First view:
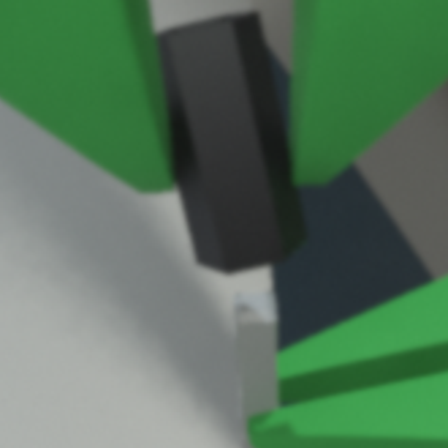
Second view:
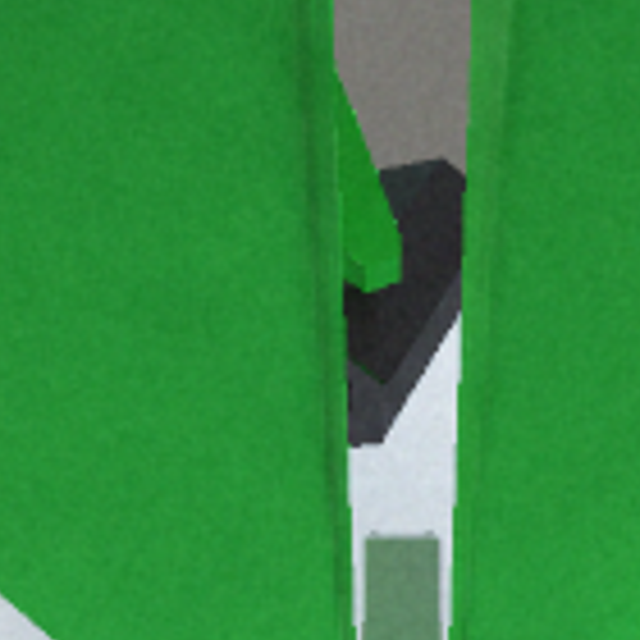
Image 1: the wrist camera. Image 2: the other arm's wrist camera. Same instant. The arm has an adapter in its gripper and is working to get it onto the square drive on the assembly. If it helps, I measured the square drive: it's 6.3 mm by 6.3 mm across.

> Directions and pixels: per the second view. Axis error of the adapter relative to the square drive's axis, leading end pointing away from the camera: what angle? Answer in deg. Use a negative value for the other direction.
-10

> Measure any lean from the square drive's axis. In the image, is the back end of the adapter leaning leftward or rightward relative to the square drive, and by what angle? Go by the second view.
Rightward, 21°

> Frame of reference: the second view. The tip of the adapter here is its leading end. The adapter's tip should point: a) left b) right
b
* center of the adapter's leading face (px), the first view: (252, 253)
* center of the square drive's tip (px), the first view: (254, 302)
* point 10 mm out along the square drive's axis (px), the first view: (252, 251)
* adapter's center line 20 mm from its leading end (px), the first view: (218, 107)
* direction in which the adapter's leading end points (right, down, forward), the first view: [0.22, 0.89, 0.40]
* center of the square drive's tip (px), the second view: (402, 545)
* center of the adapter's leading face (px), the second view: (313, 395)
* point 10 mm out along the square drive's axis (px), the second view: (402, 450)
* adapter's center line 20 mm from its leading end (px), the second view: (395, 273)
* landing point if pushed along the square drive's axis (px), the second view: (308, 546)
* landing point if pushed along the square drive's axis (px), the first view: (256, 339)

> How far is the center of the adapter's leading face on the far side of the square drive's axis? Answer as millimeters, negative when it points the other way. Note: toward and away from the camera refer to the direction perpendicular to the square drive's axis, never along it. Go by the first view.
-8

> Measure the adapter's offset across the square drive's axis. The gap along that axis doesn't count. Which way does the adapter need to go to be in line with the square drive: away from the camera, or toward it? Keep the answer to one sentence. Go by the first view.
It needs to go away from the camera.
